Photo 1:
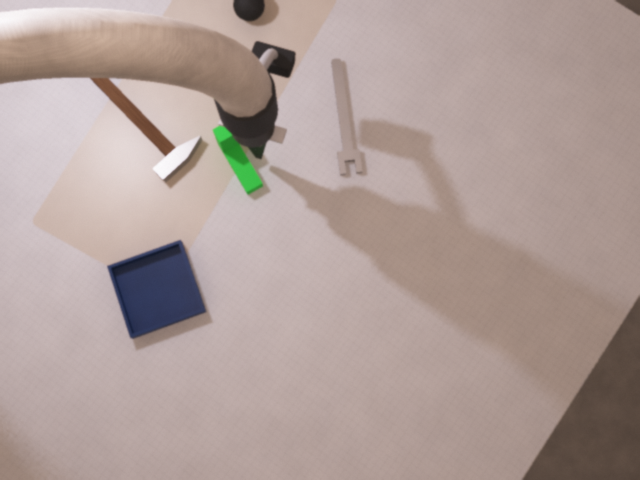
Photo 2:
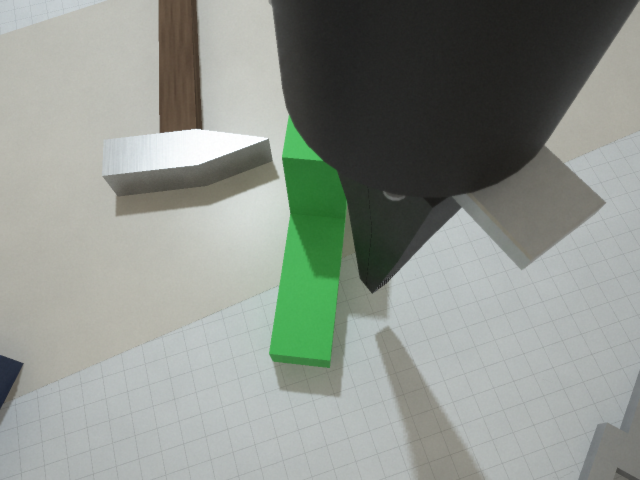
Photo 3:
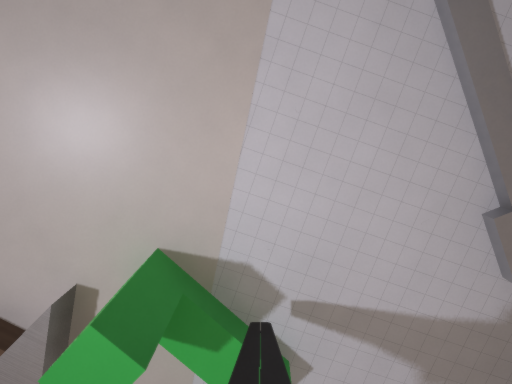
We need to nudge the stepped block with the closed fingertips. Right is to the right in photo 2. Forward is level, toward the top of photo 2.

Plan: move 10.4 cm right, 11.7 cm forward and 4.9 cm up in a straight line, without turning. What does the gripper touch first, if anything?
Nothing
